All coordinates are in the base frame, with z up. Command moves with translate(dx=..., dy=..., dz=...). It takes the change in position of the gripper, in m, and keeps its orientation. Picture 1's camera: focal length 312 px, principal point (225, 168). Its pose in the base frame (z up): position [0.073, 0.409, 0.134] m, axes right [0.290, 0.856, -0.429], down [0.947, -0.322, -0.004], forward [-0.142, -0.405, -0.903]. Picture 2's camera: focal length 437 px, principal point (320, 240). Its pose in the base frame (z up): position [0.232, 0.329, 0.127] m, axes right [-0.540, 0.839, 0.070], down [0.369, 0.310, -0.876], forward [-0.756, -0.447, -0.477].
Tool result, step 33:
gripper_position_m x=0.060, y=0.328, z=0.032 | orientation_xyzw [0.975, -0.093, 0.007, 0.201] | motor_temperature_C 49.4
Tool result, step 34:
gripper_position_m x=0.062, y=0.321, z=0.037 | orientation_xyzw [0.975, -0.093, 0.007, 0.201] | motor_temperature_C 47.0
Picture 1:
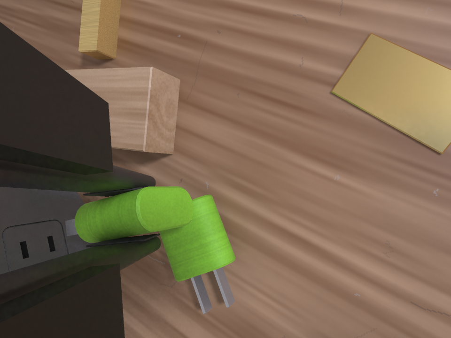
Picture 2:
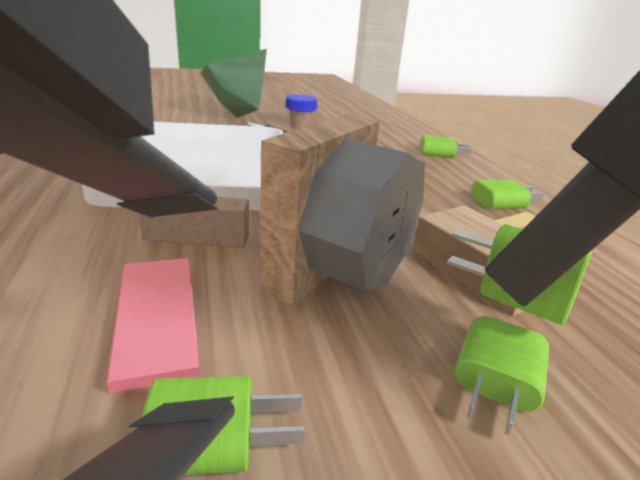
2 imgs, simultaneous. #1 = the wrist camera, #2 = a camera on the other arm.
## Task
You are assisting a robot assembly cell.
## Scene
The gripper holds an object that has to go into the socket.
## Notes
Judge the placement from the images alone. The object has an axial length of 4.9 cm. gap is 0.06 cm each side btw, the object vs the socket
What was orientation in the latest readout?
[0.975, -0.093, 0.007, 0.201]
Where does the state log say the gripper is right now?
x=0.062, y=0.321, z=0.037
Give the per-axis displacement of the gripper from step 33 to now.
x=0.002, y=-0.007, z=0.005
